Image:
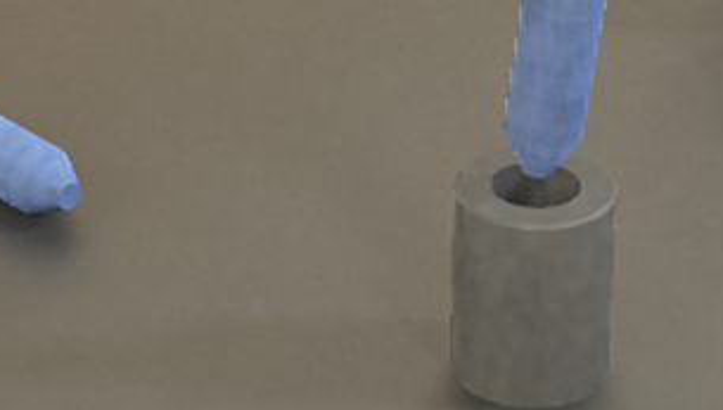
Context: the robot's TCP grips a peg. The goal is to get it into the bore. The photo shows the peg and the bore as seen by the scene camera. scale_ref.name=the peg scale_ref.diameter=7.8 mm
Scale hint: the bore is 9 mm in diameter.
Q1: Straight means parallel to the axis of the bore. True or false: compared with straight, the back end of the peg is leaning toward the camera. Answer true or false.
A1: true
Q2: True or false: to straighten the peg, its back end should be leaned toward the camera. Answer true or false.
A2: false
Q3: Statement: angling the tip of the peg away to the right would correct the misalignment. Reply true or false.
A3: true
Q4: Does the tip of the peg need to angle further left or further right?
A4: Further right
